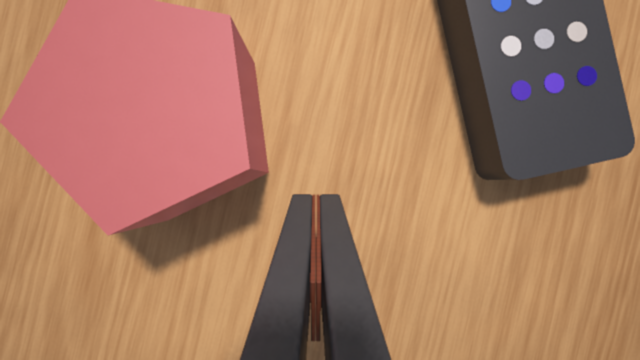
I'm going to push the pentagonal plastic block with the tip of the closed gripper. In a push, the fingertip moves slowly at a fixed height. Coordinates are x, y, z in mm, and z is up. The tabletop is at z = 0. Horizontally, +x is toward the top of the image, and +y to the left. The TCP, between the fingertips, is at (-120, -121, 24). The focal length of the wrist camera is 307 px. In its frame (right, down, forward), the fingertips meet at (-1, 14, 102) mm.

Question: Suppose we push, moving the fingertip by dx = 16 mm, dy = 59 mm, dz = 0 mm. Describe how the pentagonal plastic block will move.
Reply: It slides, and turns clockwise by about 25° (seen from above).

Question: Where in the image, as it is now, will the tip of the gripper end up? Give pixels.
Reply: (138, 172)

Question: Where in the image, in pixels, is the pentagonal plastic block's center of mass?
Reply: (164, 118)

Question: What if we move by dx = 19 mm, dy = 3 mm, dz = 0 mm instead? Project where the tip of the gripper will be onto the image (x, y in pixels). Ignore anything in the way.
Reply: (307, 164)

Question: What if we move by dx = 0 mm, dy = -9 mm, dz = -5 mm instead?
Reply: (340, 218)

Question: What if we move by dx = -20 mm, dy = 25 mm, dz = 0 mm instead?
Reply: (240, 281)
